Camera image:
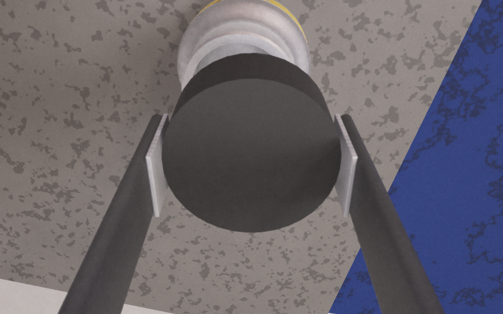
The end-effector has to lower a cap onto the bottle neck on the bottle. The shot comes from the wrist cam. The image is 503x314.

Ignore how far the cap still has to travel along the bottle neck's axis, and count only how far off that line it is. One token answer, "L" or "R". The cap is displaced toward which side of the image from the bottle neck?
R

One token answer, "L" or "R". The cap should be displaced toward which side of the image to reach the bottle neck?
L

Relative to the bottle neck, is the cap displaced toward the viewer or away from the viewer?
Away from the viewer

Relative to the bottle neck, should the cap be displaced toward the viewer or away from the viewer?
Toward the viewer

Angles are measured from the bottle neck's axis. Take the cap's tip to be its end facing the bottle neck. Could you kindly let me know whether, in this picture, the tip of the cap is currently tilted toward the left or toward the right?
The tip is tilted toward the left.

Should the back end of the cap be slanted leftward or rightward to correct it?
It should be slanted leftward.

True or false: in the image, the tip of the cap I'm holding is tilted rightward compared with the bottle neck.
False
